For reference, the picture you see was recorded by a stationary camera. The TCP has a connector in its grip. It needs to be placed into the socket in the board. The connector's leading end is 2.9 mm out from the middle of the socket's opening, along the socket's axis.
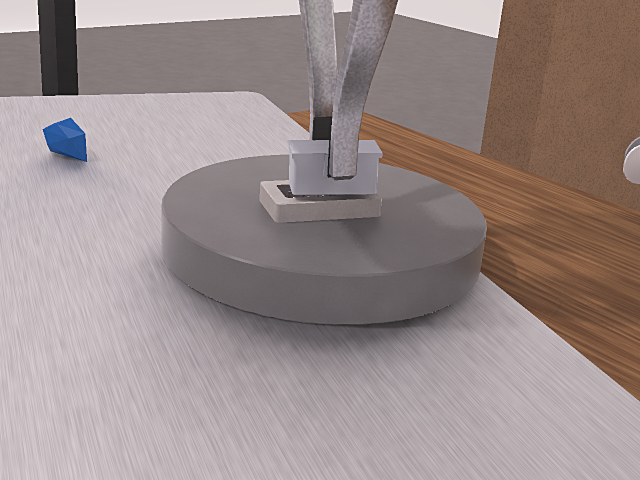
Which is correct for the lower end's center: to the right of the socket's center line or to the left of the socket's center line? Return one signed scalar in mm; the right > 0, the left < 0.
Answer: 4.4
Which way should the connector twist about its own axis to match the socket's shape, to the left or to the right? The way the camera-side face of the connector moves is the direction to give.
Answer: right
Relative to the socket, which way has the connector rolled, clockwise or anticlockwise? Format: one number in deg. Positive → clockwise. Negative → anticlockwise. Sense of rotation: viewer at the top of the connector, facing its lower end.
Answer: 10.4
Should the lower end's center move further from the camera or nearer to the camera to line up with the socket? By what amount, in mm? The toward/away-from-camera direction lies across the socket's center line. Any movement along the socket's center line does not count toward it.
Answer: 4.9 mm further
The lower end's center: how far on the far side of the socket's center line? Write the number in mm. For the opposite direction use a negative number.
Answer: -4.9
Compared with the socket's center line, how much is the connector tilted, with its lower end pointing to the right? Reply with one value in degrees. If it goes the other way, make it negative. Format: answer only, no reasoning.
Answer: 1.4
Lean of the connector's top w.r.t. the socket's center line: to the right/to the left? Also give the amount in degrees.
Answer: 1.4° left
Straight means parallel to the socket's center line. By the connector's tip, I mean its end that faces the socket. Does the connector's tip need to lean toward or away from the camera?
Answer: It needs to lean toward the camera.
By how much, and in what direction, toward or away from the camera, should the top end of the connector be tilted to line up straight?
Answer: 2.0° away from the camera
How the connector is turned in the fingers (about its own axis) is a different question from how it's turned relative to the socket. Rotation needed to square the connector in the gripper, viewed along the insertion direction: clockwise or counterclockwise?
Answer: Counterclockwise
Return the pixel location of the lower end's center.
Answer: [332, 187]
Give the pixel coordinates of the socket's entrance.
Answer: [320, 189]
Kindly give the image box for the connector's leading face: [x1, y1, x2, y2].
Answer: [288, 180, 377, 195]
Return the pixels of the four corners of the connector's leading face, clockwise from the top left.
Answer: [288, 181], [369, 180], [377, 194], [292, 195]
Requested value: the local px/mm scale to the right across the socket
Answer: 2.5
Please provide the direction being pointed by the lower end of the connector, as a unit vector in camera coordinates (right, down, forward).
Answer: [-0.05, 0.90, 0.43]
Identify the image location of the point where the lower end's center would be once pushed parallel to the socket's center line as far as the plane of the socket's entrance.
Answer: [331, 194]
